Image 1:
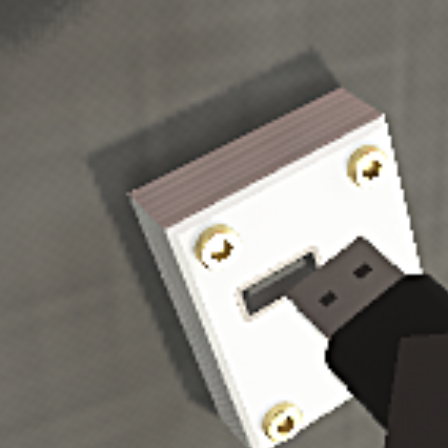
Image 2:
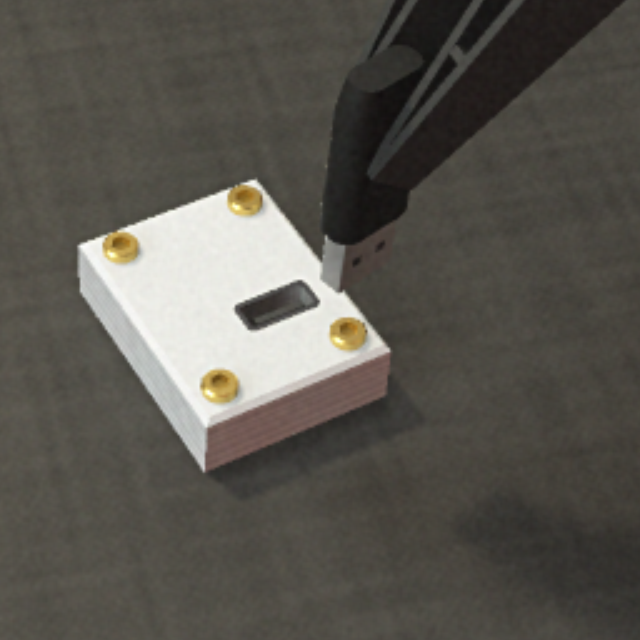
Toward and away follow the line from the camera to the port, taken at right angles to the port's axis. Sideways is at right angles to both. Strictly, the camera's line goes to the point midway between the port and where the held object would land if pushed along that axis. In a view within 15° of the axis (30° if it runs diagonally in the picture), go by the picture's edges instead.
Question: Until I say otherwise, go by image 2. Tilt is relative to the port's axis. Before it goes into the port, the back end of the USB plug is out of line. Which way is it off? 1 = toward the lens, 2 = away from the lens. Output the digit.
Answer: 2
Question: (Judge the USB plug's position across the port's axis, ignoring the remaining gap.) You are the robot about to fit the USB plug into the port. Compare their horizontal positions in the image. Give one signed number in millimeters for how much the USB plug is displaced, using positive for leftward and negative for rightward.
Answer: -12.5 mm
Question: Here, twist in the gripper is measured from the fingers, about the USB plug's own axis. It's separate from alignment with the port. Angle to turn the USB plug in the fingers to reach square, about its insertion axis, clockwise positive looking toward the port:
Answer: +20°
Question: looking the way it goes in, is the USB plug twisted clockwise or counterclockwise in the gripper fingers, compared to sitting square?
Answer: counterclockwise
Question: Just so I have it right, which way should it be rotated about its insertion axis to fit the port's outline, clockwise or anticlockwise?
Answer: Clockwise
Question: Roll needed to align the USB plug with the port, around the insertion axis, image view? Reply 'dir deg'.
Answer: cw 13
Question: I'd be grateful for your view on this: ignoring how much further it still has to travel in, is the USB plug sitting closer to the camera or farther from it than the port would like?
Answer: closer
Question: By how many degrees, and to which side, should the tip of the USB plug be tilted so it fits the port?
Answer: 2° to the right
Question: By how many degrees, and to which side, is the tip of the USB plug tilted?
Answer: 2° to the left
